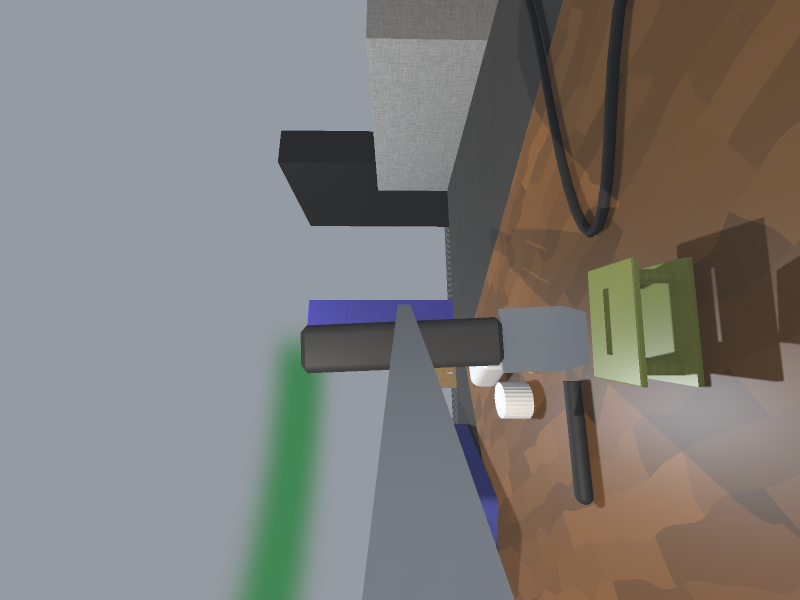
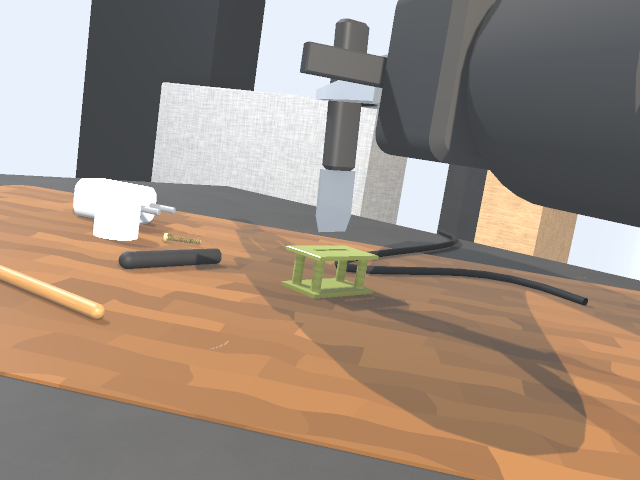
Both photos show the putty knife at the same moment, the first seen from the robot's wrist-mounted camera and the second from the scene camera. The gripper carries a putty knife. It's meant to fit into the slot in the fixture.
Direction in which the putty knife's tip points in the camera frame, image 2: [-0.10, 0.98, 0.16]
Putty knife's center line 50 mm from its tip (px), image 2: (342, 130)
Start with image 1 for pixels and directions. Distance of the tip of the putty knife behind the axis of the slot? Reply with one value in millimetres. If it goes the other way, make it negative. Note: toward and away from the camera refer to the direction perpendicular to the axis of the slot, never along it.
-3.9
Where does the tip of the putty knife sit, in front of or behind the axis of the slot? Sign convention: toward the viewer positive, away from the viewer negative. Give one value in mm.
3.9
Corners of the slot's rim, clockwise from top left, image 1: (602, 289), (608, 288), (612, 355), (607, 354)
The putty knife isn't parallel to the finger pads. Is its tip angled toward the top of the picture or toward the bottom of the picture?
Up
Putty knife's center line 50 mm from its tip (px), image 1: (446, 342)
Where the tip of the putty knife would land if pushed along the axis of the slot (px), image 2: (328, 251)
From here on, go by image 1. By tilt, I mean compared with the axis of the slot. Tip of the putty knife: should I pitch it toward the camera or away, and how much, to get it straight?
Away, 2°
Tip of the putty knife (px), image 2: (332, 231)
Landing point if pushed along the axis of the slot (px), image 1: (615, 336)
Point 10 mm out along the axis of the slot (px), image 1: (580, 321)
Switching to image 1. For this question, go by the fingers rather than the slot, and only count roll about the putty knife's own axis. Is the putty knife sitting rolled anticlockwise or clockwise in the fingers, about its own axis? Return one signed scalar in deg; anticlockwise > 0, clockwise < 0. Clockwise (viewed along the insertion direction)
23
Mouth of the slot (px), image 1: (607, 321)
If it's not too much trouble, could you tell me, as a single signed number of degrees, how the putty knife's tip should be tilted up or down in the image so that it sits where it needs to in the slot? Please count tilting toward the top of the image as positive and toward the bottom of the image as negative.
-2°
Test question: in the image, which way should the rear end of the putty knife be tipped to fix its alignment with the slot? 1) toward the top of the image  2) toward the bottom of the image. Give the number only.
1
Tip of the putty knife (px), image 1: (587, 336)
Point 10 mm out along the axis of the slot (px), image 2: (334, 230)
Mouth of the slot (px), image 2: (331, 249)
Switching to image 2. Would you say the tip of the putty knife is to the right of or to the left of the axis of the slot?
Left
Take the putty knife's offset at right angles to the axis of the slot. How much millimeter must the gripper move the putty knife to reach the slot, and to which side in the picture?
1.2 mm to the right
